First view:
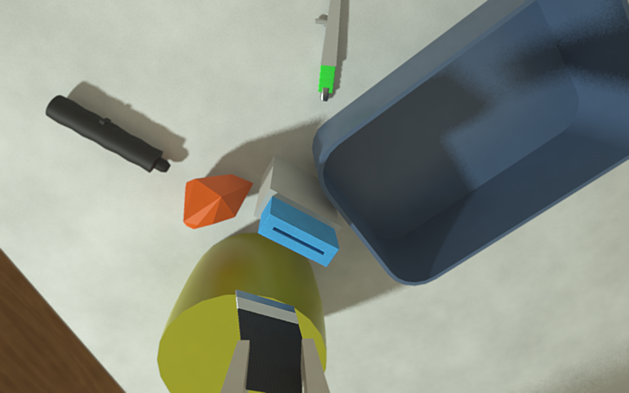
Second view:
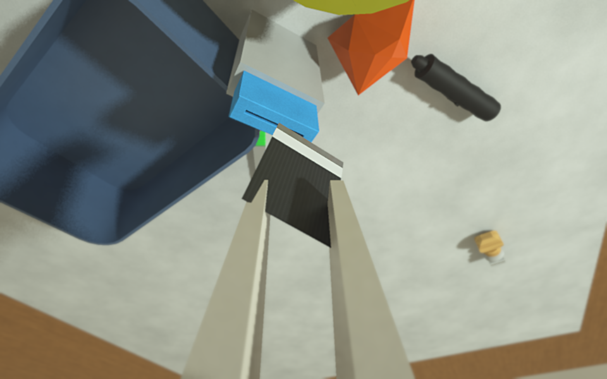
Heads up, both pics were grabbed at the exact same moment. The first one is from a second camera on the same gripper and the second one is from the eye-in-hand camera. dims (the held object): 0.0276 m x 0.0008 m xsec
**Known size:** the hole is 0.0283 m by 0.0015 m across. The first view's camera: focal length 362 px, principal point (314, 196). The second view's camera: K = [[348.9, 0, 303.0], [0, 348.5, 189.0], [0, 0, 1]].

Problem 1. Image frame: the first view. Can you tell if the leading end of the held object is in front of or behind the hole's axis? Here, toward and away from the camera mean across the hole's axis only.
Behind
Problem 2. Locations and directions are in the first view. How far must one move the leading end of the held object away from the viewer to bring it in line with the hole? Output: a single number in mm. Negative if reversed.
-11.6
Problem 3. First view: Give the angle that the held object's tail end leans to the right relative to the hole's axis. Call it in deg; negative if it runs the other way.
+11
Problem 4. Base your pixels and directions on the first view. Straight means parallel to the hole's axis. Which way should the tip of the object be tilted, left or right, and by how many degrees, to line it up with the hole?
Right, 11 degrees
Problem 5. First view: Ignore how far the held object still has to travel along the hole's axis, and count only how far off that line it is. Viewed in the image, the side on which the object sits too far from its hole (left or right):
Left
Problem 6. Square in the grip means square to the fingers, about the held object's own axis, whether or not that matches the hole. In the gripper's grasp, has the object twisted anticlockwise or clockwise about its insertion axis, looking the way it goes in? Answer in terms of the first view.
Clockwise
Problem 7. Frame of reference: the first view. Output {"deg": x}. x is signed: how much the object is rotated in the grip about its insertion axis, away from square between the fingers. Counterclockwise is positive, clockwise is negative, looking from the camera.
{"deg": -30}
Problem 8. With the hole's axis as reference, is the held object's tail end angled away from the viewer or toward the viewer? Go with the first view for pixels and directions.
Away
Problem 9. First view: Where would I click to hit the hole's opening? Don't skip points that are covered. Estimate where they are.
(299, 241)
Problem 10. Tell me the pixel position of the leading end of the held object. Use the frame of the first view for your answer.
(265, 298)
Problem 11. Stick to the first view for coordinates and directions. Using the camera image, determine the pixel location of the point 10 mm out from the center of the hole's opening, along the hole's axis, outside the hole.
(300, 251)
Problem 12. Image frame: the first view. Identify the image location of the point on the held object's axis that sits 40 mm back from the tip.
(283, 386)
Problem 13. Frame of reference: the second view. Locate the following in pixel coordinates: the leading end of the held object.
(311, 143)
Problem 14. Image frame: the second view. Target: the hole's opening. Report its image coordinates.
(275, 124)
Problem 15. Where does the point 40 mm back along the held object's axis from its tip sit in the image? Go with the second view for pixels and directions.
(289, 216)
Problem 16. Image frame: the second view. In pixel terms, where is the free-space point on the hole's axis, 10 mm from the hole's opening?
(274, 138)
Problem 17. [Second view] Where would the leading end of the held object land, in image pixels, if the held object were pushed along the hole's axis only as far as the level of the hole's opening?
(308, 101)
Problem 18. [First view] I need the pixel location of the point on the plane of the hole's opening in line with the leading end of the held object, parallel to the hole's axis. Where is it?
(269, 261)
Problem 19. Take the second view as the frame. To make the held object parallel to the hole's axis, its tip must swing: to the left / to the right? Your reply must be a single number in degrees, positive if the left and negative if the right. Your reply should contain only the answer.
+11
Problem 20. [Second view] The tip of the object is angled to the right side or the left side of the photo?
It is angled to the right side.
